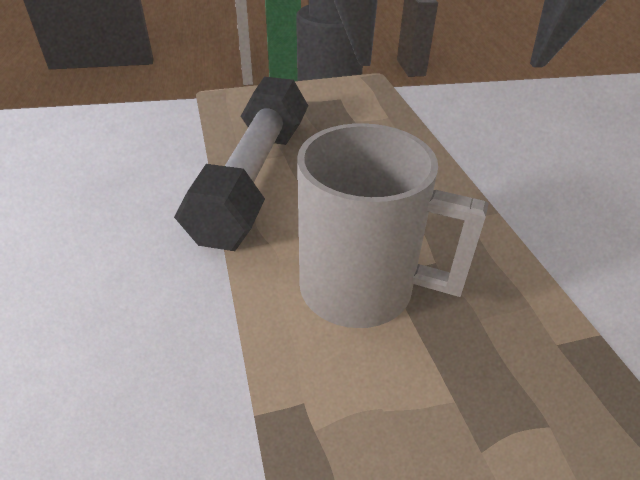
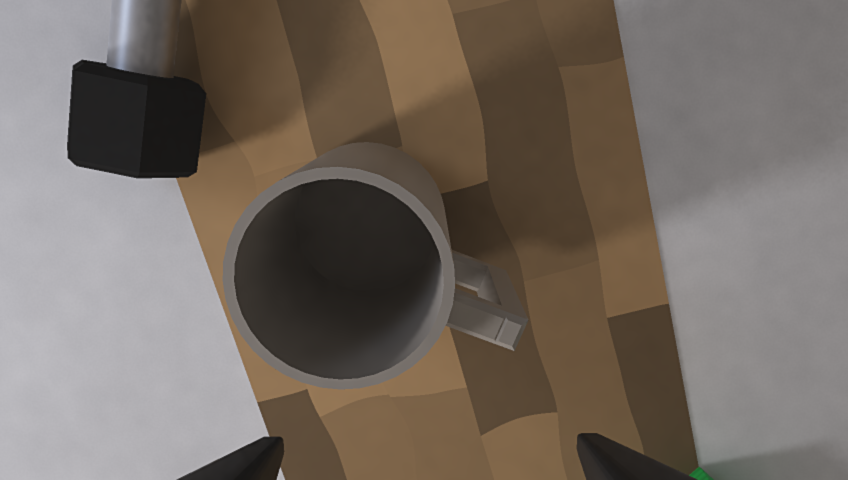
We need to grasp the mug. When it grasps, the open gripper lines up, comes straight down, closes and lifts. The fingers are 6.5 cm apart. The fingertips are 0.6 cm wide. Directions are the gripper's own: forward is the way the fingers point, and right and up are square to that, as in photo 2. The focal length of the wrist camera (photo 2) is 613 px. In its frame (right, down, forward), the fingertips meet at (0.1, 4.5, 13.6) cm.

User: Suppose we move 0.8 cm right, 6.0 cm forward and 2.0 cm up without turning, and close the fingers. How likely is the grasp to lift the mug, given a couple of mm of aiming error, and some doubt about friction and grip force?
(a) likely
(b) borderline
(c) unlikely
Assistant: b

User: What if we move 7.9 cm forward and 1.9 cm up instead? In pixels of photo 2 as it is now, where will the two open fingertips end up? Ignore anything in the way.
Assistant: (332, 266) and (523, 264)

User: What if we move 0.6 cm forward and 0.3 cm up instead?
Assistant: (289, 420) and (570, 417)

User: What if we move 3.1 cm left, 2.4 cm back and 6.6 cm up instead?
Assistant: (27, 162) and (435, 157)

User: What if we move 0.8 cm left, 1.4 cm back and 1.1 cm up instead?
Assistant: (221, 436) and (554, 432)
